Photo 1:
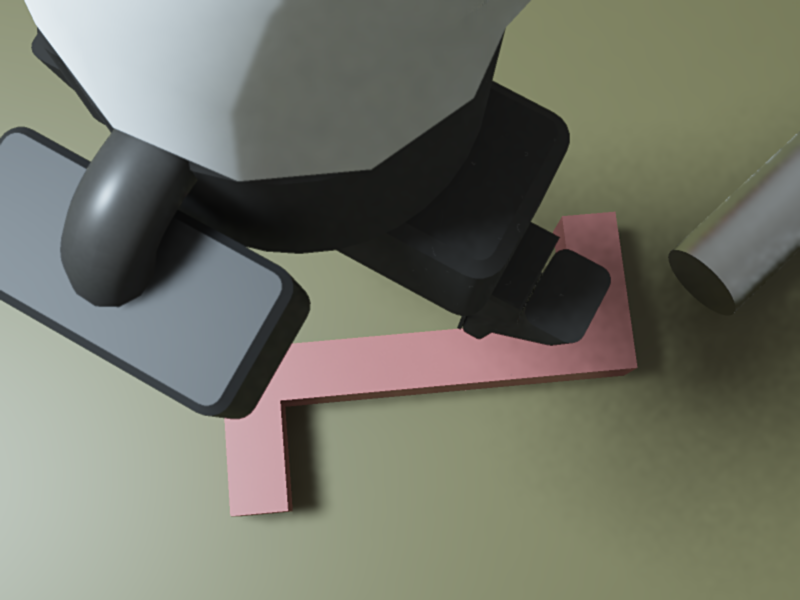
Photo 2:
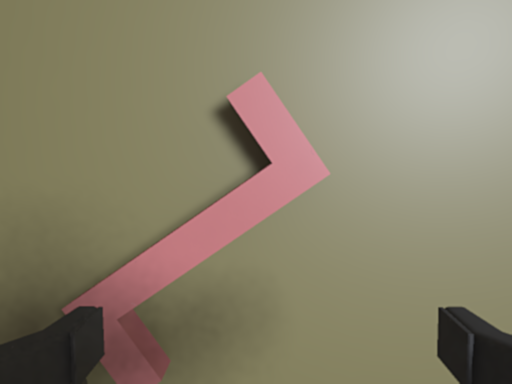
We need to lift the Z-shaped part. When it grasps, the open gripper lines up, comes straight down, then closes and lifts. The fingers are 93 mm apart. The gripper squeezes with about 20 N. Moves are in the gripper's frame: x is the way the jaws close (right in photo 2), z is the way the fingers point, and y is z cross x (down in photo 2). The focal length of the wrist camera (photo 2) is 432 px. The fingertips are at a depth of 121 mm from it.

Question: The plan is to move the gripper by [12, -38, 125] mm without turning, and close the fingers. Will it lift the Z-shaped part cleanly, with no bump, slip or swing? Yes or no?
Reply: Yes

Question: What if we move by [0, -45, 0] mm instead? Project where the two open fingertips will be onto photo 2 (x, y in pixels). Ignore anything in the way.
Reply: [97, 170] and [442, 167]
